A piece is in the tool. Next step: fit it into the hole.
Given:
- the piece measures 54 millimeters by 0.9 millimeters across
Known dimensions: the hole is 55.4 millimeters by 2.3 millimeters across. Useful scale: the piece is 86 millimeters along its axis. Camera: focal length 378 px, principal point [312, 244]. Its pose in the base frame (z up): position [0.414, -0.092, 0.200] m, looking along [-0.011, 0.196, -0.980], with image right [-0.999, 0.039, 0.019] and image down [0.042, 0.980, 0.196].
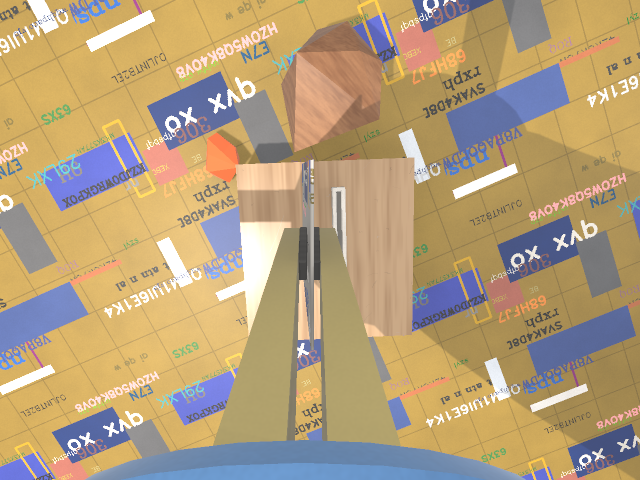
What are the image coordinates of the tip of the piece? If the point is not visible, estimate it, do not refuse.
[303, 219]
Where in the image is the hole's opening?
[339, 245]
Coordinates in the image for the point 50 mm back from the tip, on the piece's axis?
[307, 236]
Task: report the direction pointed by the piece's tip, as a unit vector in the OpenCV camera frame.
[-0.05, -0.20, 0.98]
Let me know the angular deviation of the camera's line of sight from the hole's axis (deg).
12.6°
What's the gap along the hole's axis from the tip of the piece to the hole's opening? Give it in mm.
Can't tell exactly when looking along the axis: roughly 0 to 12 mm. A side view would help.
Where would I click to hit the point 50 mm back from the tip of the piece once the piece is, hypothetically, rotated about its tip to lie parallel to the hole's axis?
[302, 236]
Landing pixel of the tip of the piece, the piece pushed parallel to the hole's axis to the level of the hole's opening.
[303, 218]
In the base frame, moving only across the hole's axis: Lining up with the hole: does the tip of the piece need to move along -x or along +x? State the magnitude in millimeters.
-x, 18.3 mm
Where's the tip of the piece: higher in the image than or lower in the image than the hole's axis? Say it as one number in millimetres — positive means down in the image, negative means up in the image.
-14.4
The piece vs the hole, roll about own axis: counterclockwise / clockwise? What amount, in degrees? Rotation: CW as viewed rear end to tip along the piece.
Clockwise, 2.2°
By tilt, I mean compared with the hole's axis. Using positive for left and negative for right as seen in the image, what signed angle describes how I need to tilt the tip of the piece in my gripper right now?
-1.9°
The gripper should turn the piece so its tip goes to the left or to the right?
So the tip goes to the right.
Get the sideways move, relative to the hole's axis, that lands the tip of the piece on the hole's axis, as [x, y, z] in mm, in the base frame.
[-18.3, 15.1, 0.0]
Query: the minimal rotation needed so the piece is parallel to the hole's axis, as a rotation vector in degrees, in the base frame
[0, 2, 0]
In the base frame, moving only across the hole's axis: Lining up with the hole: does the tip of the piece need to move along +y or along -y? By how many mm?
+y, 15.1 mm
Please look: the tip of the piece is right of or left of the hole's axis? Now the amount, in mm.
Left, 18.8 mm
